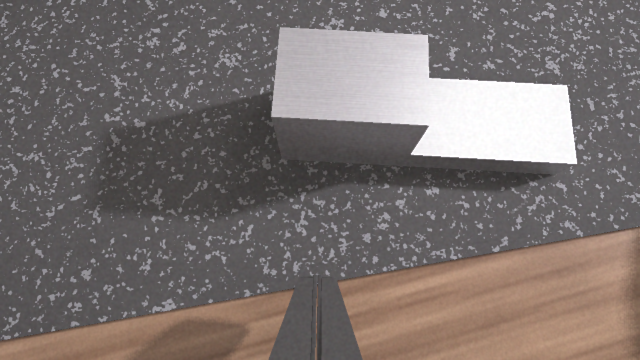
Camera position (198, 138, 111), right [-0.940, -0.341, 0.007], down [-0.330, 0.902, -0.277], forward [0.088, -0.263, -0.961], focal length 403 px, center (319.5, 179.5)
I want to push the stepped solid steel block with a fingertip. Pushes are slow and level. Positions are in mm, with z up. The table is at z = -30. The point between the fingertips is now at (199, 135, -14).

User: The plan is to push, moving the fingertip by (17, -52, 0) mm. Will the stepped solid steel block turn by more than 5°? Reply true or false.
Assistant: true

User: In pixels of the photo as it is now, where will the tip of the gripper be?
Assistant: (322, 118)

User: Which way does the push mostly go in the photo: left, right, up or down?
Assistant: up

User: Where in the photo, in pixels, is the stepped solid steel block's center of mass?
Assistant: (390, 110)

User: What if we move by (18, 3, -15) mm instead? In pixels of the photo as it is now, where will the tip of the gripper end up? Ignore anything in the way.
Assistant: (264, 277)

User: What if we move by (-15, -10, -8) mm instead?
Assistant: (373, 273)

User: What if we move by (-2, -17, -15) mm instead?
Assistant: (338, 243)
